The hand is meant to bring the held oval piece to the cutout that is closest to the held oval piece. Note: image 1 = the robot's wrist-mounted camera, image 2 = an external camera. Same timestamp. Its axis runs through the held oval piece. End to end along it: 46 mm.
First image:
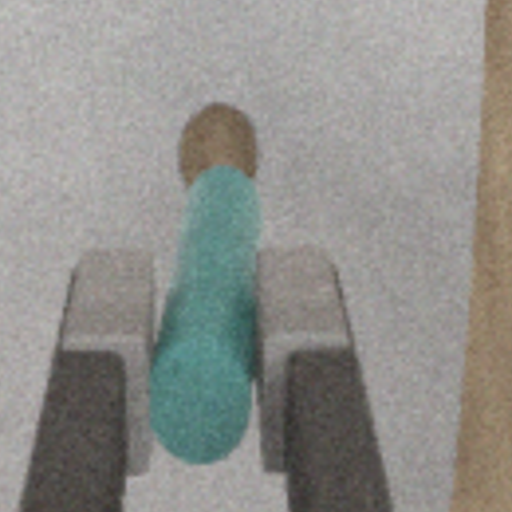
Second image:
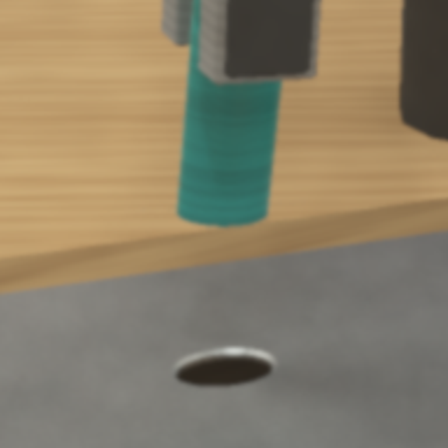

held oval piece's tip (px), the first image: [223, 218]
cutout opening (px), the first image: [219, 158]
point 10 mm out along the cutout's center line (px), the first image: [220, 177]
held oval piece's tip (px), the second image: [222, 212]
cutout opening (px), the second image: [224, 367]
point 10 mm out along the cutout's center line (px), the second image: [223, 313]
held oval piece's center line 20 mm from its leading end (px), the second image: [233, 96]
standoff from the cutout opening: 28.0 mm
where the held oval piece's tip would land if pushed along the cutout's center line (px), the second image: [224, 367]
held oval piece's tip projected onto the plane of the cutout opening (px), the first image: [220, 158]

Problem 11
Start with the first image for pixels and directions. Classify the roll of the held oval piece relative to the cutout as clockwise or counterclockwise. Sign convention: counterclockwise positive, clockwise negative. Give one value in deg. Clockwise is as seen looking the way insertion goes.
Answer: 0

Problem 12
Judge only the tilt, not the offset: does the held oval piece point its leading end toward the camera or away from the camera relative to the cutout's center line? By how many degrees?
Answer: toward, 4°

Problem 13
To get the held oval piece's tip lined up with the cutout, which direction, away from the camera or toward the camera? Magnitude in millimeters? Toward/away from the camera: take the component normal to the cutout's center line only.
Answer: 0.0 mm
